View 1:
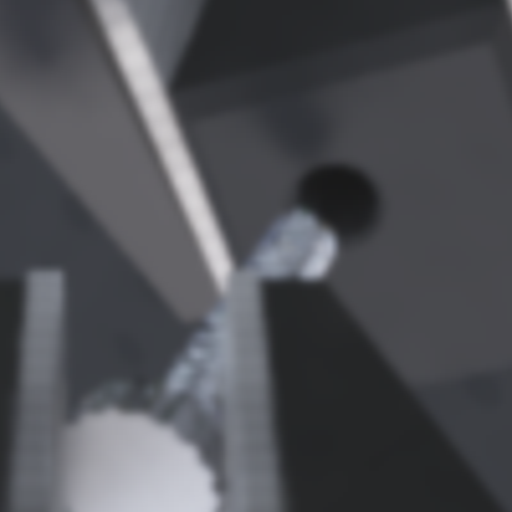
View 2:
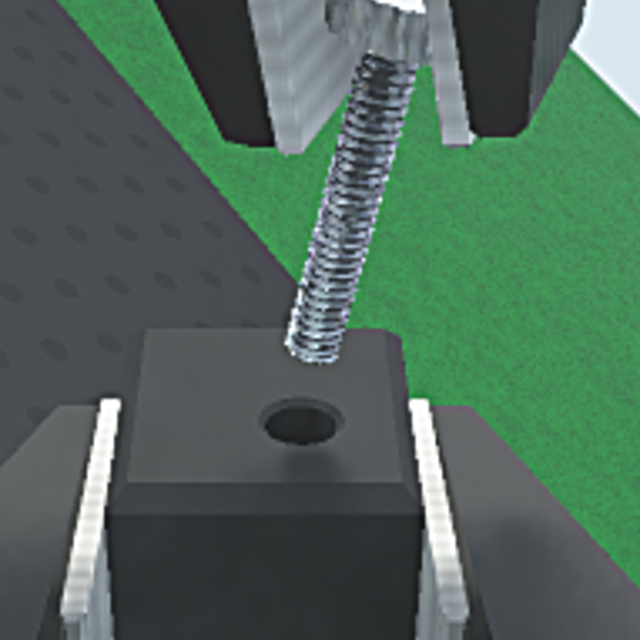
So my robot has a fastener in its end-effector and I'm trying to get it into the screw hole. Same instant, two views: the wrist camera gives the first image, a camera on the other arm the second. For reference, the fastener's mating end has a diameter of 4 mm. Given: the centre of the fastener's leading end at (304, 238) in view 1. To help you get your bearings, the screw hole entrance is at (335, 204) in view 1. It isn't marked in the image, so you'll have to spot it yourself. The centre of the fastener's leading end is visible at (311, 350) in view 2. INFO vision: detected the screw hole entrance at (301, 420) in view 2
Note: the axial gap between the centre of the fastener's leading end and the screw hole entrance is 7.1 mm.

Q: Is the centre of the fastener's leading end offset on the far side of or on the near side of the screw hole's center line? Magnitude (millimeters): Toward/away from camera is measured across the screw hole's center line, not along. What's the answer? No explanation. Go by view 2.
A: near side, 1.4 mm
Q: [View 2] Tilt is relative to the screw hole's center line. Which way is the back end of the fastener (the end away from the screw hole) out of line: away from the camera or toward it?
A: Toward it
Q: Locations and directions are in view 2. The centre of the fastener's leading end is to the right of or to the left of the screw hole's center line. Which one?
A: right
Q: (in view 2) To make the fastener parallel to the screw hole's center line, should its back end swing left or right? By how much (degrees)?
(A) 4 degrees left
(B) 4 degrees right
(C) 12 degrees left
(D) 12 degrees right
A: C
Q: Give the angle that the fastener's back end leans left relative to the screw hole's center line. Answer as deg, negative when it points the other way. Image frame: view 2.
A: -12
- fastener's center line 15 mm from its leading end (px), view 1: (217, 364)
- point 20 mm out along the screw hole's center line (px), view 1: (292, 364)
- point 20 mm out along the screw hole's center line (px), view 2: (305, 176)
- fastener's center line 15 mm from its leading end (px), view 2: (360, 164)
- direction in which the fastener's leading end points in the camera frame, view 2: [-0.20, 0.77, 0.61]
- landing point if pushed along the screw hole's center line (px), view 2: (309, 431)
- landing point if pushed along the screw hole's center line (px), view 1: (319, 187)
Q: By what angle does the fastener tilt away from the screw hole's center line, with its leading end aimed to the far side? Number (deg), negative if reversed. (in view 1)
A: -5
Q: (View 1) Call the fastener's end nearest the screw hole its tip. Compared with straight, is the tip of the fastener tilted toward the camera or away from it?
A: The tip is tilted 5° toward the camera.
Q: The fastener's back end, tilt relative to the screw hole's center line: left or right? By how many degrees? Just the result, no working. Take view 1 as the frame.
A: left, 11 degrees
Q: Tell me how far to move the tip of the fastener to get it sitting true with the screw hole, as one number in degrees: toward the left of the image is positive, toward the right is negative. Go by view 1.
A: 11°
